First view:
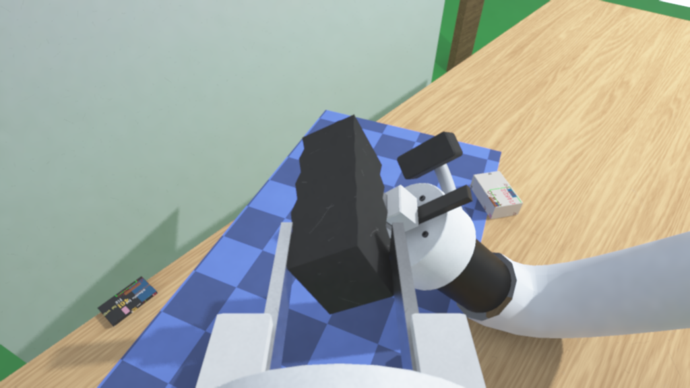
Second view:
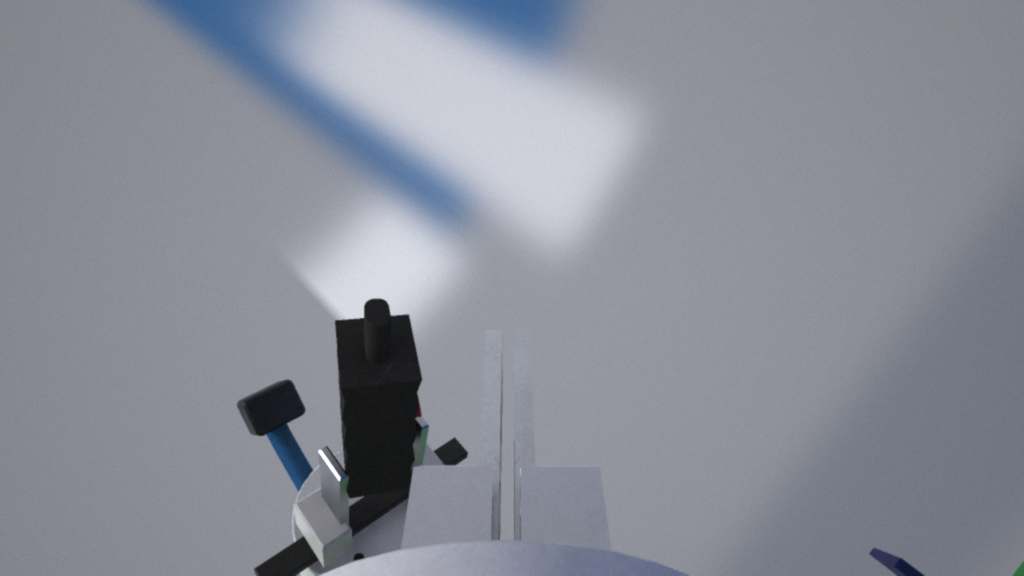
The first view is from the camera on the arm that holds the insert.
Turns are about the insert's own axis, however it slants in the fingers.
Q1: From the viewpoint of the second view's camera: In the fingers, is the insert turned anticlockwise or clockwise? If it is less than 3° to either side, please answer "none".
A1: clockwise
